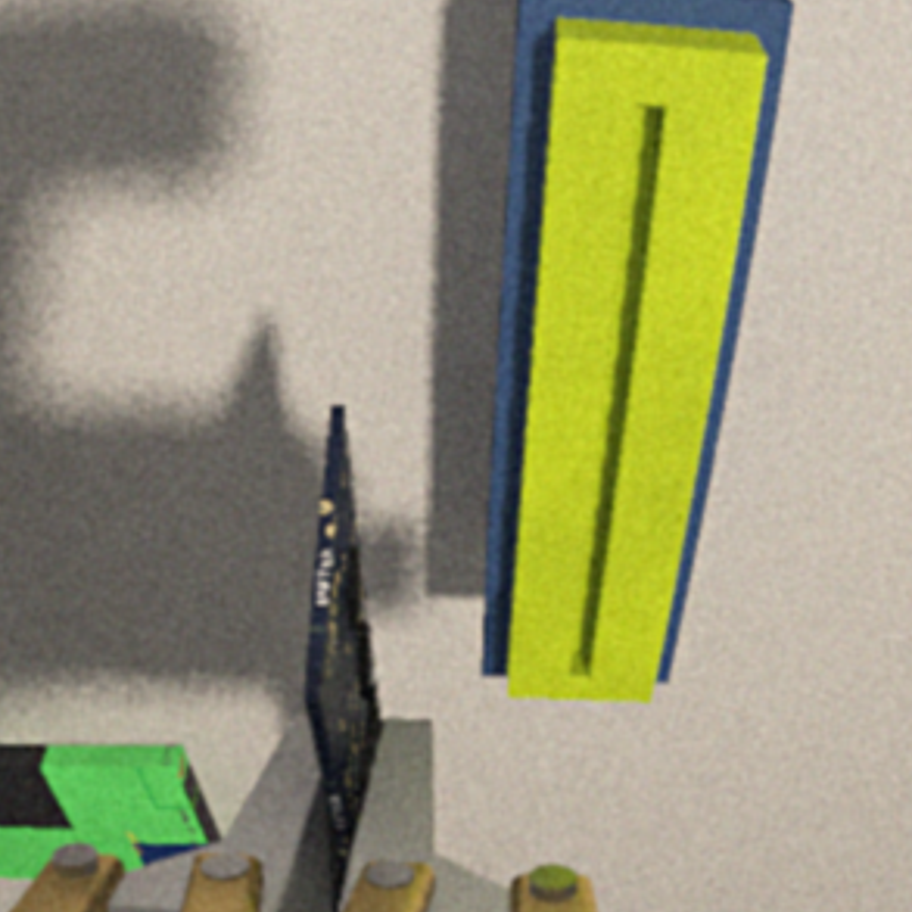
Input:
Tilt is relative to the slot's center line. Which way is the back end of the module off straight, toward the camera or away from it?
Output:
Away from the camera, by 7°.
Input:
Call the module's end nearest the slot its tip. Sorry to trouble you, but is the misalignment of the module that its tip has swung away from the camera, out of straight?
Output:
No
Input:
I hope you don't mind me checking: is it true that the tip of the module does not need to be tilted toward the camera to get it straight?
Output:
Yes
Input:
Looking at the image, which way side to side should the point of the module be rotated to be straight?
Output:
Right
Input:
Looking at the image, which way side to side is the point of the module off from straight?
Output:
Left
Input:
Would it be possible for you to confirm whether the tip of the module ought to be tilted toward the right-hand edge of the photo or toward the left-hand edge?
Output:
It ought to be tilted toward the right-hand edge.
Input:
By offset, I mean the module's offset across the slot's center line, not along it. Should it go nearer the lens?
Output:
Yes
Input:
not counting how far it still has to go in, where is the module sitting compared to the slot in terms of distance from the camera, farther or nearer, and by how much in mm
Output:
farther, 27.8 mm
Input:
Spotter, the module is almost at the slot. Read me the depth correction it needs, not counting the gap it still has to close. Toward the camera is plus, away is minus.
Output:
+27.8 mm
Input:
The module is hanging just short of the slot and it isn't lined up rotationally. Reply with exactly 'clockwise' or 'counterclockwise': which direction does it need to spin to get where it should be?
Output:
clockwise
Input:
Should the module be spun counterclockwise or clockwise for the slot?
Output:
Clockwise
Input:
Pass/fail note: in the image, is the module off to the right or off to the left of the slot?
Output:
Off to the left
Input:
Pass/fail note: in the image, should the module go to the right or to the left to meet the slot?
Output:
To the right
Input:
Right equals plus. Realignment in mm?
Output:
32.4 mm
